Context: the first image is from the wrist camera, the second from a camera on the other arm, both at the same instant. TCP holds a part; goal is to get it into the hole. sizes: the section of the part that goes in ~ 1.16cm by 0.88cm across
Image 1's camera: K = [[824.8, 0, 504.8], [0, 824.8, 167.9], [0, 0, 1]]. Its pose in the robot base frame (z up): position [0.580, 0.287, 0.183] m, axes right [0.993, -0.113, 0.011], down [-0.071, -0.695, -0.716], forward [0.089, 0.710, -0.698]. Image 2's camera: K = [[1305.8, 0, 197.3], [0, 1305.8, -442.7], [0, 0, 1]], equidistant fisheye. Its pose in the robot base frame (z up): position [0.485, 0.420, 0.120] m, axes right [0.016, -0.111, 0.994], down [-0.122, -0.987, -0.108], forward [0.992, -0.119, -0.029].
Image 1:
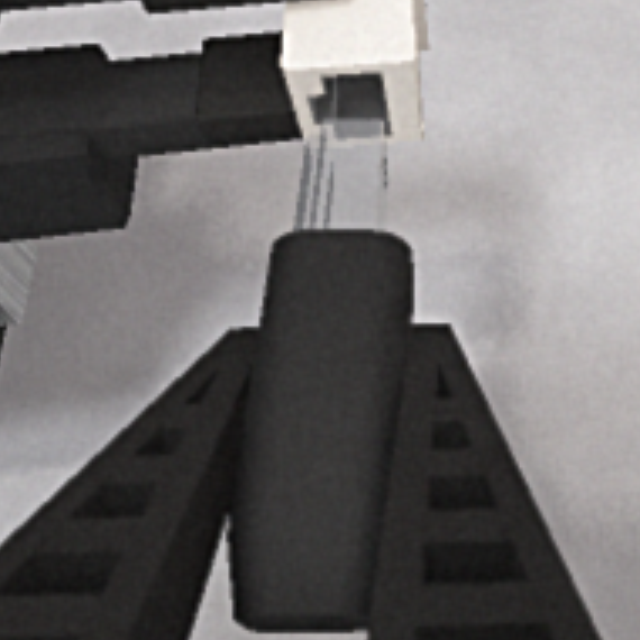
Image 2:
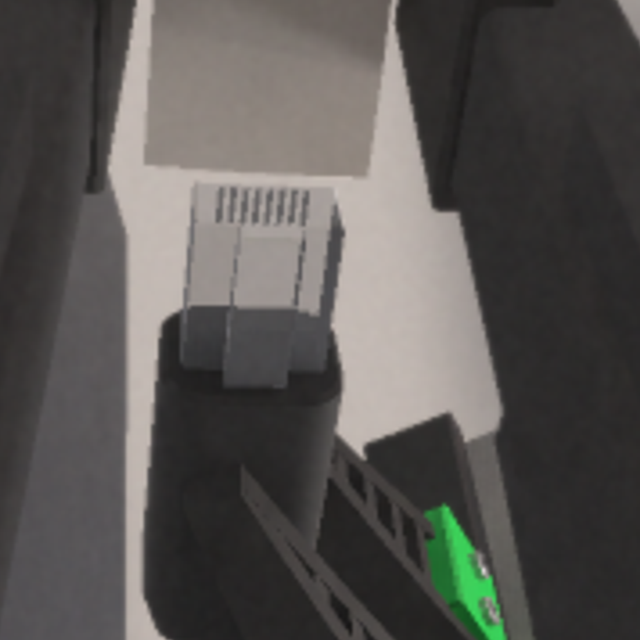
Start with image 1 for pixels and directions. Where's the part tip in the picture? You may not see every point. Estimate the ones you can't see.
(357, 149)
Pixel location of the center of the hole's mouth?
(358, 107)
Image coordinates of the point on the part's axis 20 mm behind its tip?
(342, 306)
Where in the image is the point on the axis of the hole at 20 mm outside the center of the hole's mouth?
(359, 247)
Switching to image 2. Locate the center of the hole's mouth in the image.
(255, 122)
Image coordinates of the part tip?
(268, 203)
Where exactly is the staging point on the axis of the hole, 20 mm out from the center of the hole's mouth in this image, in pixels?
(235, 316)
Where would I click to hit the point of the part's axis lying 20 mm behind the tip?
(245, 393)
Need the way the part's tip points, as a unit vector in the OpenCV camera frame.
[0.07, -1.00, -0.04]
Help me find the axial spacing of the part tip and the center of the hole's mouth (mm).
8
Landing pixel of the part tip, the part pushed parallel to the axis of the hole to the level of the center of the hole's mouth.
(276, 123)
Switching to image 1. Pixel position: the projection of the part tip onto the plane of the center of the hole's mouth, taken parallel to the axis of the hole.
(357, 98)
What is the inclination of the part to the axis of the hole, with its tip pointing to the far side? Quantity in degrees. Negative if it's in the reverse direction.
-1
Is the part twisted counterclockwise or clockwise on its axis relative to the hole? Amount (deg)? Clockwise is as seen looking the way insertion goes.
3 degrees clockwise
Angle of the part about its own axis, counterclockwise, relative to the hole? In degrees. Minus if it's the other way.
-3
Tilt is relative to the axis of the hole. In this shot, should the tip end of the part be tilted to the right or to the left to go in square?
It should be tilted to the left.
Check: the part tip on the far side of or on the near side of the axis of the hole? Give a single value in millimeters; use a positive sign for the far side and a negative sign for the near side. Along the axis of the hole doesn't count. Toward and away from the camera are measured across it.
-2
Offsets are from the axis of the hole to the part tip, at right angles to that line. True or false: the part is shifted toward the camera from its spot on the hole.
True
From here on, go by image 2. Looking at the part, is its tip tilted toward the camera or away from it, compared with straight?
away
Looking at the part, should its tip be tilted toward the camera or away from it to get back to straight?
toward
